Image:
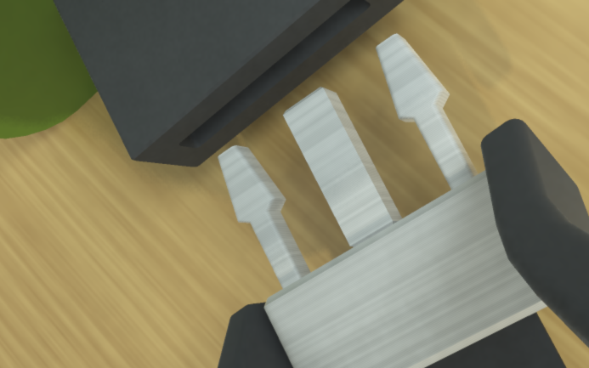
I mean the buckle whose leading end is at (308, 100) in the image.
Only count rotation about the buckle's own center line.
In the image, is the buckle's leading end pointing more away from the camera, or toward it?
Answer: away
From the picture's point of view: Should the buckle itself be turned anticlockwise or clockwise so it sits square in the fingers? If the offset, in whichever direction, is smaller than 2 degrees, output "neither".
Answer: anticlockwise
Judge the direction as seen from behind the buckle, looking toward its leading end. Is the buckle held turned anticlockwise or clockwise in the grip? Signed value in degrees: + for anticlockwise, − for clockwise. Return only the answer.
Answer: -6
